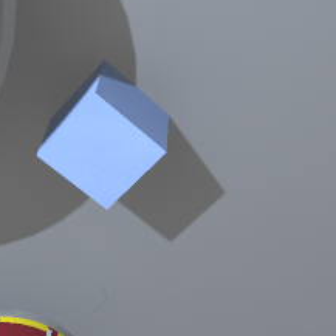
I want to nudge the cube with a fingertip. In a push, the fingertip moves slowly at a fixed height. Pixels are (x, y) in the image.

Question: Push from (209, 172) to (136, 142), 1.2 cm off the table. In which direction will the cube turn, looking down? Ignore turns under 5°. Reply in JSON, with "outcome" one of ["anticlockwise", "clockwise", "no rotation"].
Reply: {"outcome": "no rotation"}
